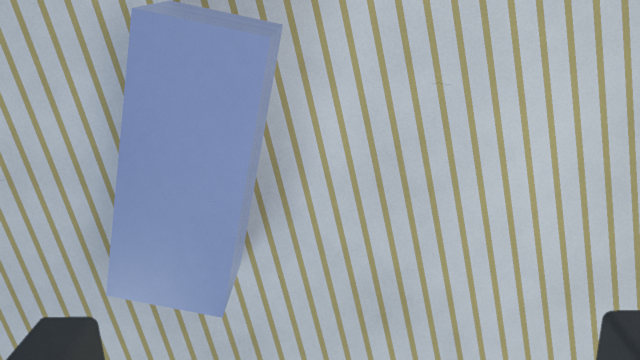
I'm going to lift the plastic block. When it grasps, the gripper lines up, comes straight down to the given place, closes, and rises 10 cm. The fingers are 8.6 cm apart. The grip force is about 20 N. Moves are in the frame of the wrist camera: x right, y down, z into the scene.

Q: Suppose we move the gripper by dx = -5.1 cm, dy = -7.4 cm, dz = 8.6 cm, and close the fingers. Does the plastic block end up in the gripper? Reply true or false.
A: true

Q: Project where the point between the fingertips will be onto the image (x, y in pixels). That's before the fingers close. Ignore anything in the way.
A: (174, 39)

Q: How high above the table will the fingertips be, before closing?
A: 2.3 cm
